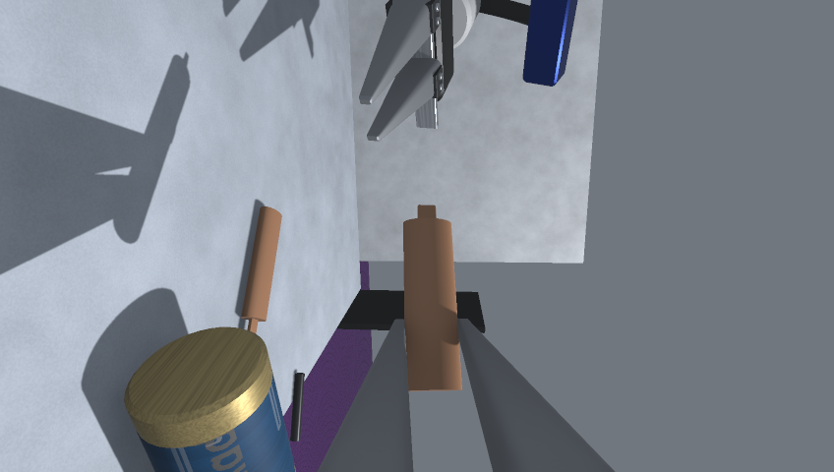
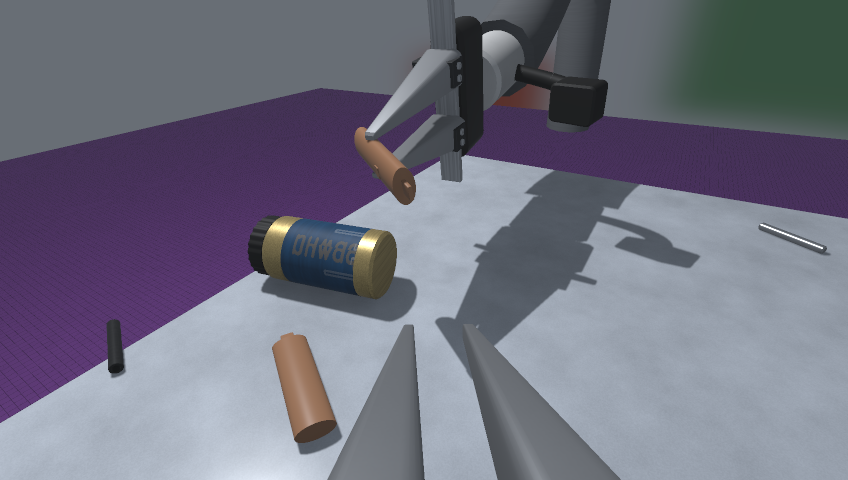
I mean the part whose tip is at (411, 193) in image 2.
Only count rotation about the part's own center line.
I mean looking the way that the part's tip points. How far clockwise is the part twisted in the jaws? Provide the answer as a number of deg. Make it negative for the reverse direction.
4

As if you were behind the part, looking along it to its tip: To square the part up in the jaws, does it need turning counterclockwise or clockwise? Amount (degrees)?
counterclockwise, 4 degrees

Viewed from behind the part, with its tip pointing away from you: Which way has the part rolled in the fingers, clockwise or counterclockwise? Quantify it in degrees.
clockwise, 4 degrees

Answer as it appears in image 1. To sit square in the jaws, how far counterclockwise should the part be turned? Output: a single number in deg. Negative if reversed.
4
